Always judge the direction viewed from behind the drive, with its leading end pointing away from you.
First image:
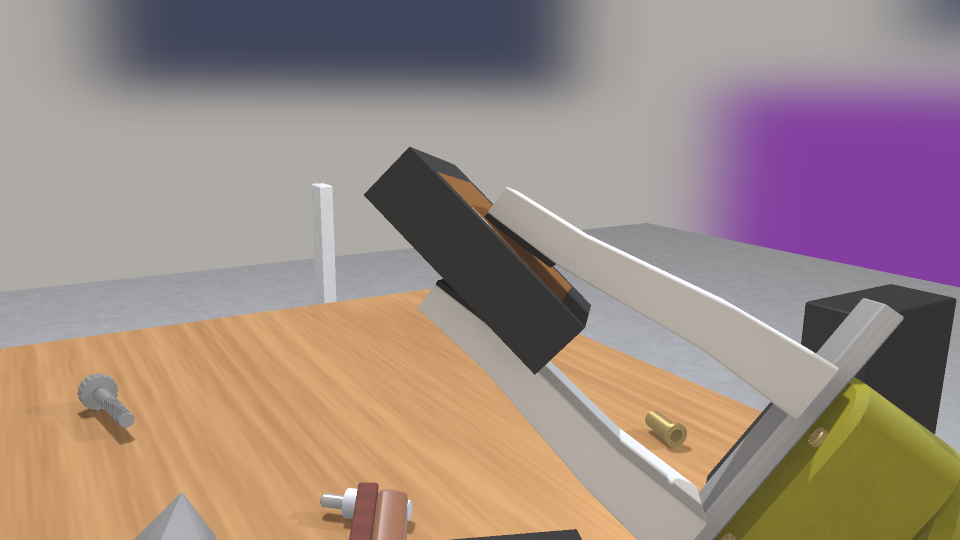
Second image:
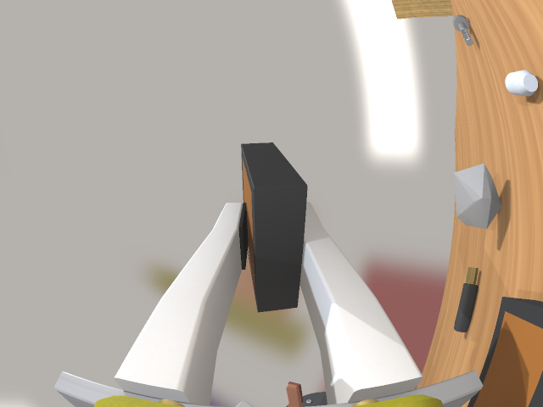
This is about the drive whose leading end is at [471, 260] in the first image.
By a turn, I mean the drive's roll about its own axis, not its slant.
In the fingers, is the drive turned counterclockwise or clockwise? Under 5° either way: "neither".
counterclockwise
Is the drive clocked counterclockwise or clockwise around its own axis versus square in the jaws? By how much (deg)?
8.8° counterclockwise
